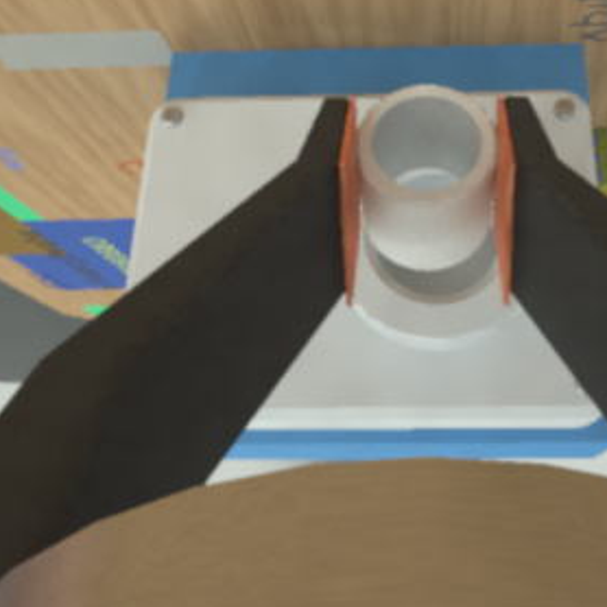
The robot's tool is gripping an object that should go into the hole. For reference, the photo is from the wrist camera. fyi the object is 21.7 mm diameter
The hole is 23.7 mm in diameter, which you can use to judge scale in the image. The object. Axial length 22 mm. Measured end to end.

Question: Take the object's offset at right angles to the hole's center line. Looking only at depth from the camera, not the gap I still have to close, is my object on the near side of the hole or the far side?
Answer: It's on the near side.
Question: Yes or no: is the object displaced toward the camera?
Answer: Yes
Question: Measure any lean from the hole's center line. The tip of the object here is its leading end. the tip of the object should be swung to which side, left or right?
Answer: right
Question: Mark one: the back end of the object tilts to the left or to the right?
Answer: right
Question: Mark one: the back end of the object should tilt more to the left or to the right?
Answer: left
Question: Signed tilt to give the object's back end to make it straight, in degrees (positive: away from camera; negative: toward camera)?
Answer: -9°
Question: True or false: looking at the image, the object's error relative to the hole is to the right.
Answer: False
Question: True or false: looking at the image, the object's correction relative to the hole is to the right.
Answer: True
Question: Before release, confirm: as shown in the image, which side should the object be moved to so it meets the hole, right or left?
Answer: Right
